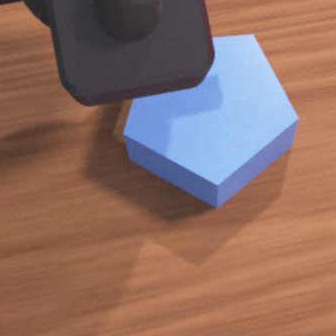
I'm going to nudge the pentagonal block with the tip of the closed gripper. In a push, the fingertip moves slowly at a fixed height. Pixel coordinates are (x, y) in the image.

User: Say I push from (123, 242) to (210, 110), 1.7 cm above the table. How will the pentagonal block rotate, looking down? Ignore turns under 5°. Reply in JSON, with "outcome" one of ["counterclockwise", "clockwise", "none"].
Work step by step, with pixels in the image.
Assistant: In the image, it goes mostly up.
The center of mass is at (208, 115).
The push's line passes through the center of mass.
Pushing up, through the center of mass, slides it with almost no turn.
Answer: {"outcome": "none"}
